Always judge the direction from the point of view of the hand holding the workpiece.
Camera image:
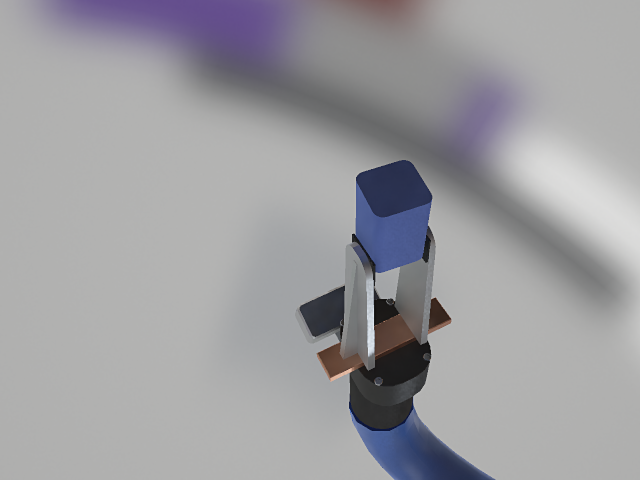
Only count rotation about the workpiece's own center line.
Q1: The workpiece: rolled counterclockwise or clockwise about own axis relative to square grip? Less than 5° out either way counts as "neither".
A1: counterclockwise
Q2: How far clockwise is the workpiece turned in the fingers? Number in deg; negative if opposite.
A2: -6.3
